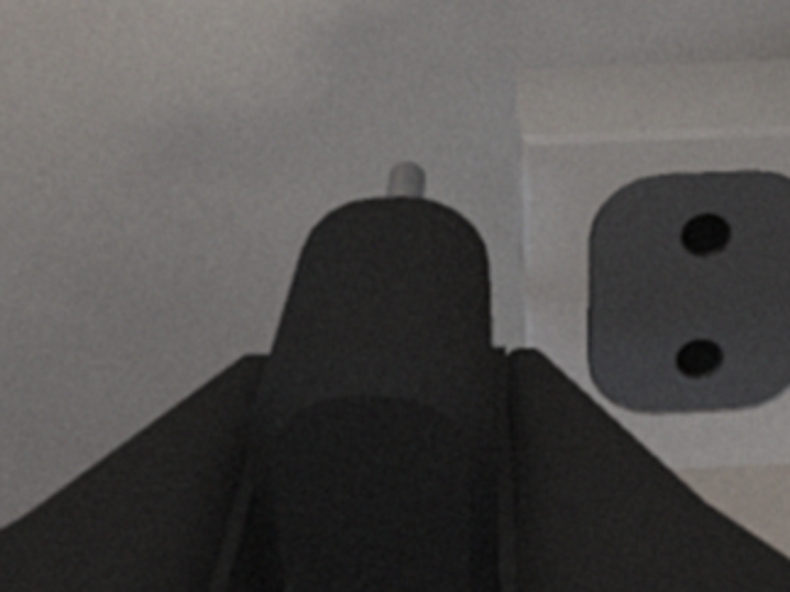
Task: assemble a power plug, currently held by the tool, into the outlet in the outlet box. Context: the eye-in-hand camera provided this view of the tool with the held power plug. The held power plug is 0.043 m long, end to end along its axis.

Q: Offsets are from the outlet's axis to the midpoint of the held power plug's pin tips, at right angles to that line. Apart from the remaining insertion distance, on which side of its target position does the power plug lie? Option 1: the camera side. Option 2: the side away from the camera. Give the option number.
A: 1
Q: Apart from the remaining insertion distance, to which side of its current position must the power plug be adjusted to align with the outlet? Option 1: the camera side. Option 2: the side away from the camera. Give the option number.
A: 2
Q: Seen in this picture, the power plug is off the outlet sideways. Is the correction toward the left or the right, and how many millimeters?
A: Toward the right, 35.0 mm
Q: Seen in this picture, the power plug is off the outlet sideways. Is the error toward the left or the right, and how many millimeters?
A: Toward the left, 35.0 mm
